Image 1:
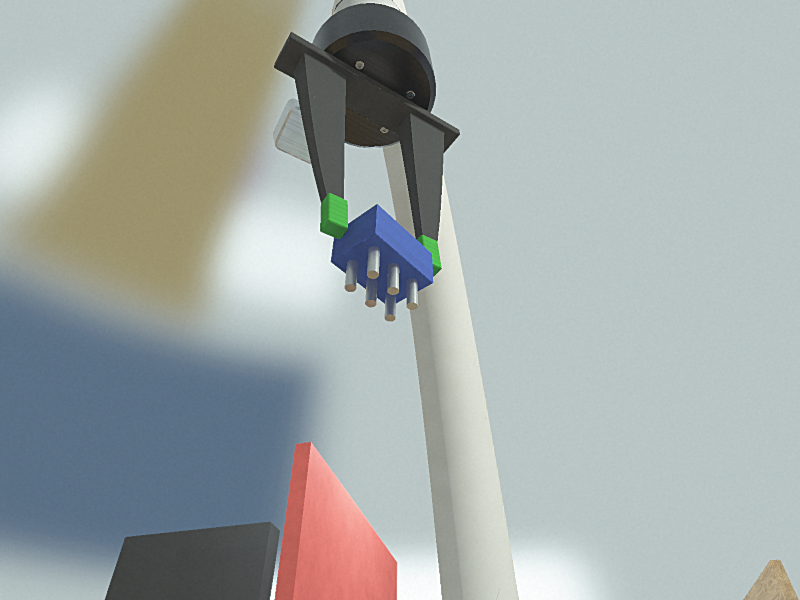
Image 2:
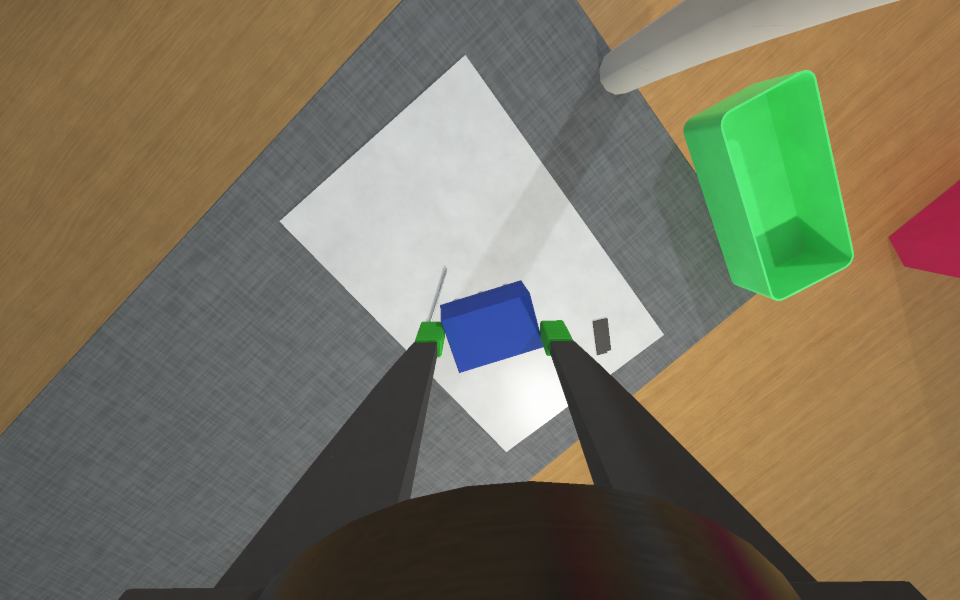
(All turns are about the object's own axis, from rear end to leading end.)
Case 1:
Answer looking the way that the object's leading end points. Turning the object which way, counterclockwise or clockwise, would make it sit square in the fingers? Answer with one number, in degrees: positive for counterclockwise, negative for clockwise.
-16

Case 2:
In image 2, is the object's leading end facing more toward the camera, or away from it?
away
